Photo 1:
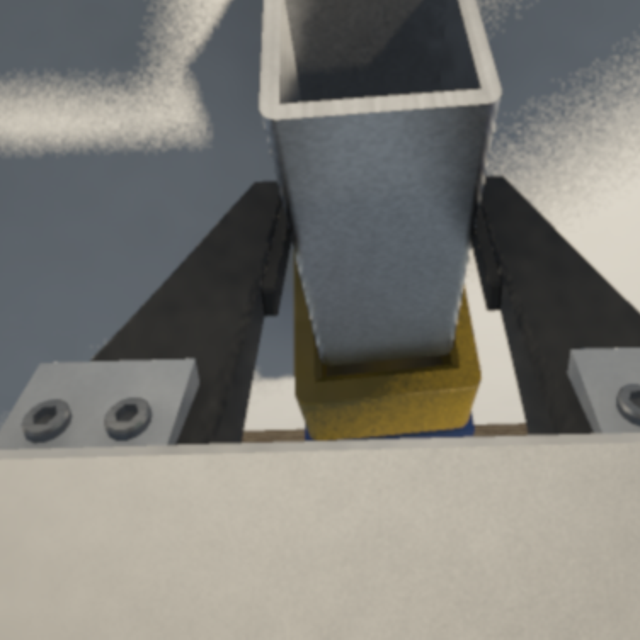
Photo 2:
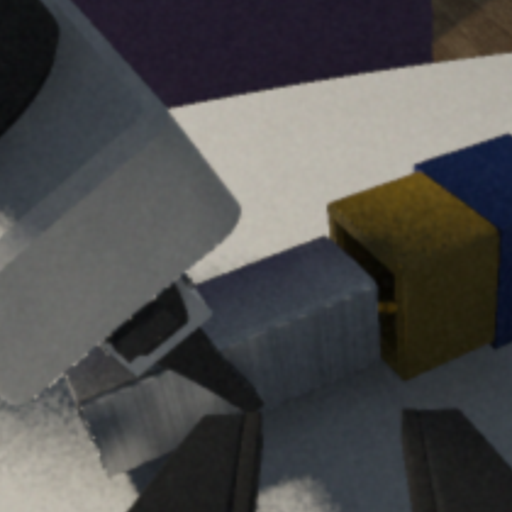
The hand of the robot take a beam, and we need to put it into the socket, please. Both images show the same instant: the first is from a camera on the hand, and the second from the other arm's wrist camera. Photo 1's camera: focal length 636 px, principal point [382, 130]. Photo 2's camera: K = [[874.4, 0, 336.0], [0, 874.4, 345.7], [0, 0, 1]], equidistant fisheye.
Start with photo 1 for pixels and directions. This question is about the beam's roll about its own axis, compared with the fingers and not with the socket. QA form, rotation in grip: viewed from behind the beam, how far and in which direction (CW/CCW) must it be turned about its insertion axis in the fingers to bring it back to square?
4° CW
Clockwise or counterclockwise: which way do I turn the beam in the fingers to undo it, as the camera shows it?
clockwise
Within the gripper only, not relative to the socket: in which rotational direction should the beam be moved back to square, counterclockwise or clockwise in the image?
Clockwise
